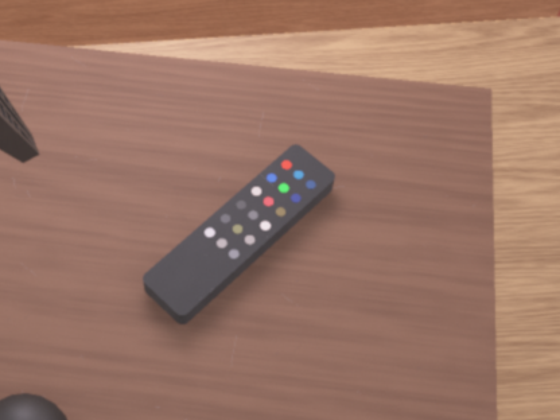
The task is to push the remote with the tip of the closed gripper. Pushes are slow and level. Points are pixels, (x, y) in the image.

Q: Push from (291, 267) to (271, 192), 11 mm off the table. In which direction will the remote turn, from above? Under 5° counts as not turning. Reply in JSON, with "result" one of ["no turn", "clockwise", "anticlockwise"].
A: {"result": "anticlockwise"}
